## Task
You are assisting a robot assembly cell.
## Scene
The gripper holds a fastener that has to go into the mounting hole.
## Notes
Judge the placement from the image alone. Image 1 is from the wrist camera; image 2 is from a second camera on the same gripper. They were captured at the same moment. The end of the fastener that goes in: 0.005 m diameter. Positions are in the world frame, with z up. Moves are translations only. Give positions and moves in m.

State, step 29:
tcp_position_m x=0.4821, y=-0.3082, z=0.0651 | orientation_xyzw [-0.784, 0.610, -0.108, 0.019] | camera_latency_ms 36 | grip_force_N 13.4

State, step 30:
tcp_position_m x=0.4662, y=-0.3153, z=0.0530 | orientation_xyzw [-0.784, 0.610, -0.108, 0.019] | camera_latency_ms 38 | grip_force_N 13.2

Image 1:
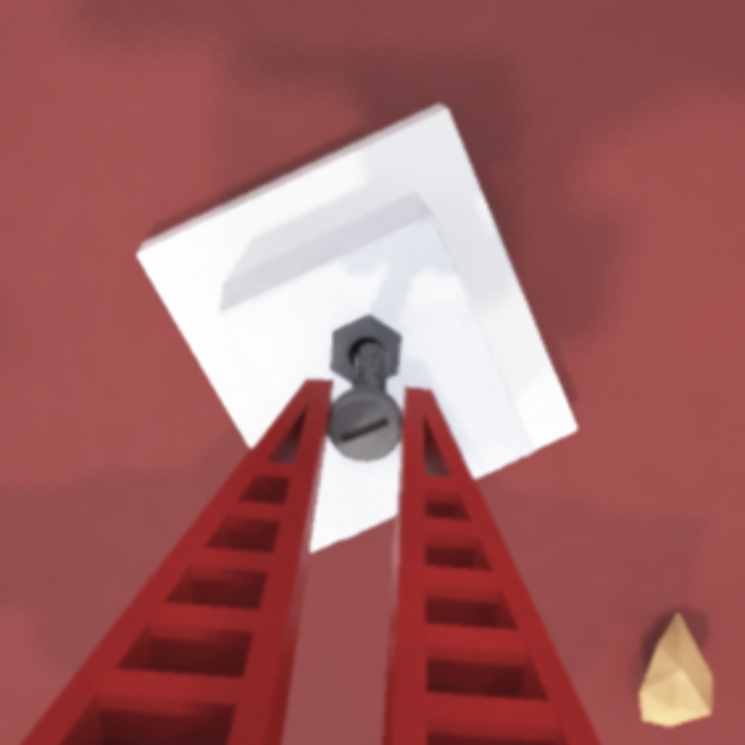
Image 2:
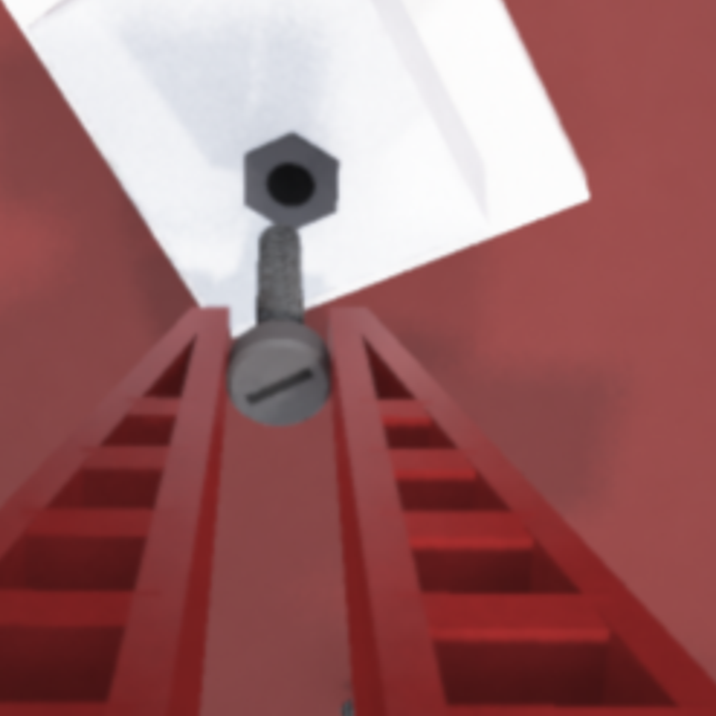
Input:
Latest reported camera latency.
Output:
38 ms

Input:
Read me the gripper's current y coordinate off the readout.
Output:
-0.3153

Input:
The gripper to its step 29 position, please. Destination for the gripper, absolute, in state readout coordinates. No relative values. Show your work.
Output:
Now at x=0.4662, y=-0.3153, z=0.0530
Move by x=0.0159, y=0.0071, z=0.0121
x: 0.4662 + 0.0159 = 0.4821
y: -0.3153 + 0.0071 = -0.3082
z: 0.0530 + 0.0121 = 0.0651
Final answer: x=0.4821, y=-0.3082, z=0.0651
